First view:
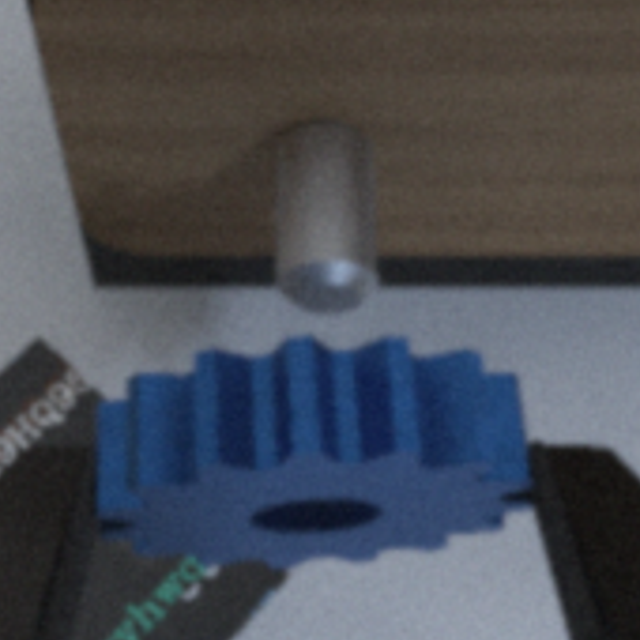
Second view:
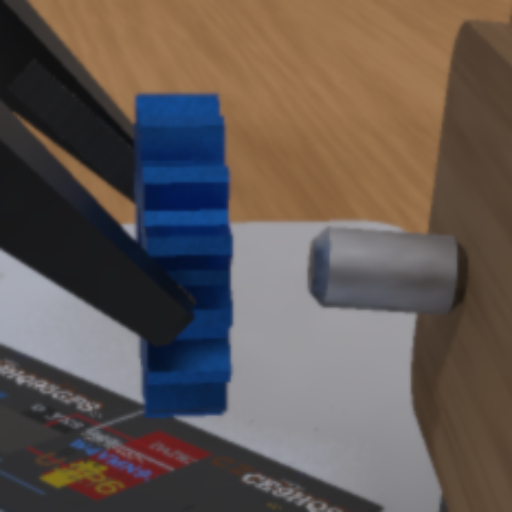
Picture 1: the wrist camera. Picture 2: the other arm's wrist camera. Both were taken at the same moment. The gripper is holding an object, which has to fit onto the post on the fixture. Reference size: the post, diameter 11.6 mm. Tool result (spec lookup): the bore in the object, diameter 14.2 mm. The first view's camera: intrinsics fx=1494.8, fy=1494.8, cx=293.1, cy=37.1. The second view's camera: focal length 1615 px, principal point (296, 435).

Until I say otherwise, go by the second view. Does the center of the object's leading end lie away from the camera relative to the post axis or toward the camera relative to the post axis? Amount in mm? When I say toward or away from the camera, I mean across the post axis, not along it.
Away, 2 mm
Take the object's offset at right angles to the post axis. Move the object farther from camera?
No
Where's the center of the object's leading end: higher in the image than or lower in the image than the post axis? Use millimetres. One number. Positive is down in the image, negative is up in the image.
-1
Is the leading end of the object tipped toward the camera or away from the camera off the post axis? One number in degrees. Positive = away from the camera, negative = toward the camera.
2
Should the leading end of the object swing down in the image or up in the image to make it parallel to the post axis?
Down
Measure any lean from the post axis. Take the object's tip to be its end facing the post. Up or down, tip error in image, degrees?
Up 5°
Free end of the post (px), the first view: (327, 300)
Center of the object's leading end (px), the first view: (309, 411)
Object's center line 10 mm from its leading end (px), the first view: (315, 504)
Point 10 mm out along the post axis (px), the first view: (328, 382)
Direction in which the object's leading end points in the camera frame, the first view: [-0.06, -0.85, 0.53]
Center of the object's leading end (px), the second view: (218, 255)
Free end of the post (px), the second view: (311, 265)
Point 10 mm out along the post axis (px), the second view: (242, 260)
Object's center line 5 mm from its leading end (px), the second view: (184, 256)
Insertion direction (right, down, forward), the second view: [0.99, 0.06, 0.10]
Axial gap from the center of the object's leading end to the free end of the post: 13 mm
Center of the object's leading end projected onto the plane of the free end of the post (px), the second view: (309, 262)
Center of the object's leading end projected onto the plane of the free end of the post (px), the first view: (308, 300)
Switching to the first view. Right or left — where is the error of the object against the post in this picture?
Left
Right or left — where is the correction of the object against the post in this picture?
Right
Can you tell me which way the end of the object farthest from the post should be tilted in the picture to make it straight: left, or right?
Left
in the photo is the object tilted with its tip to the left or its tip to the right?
left
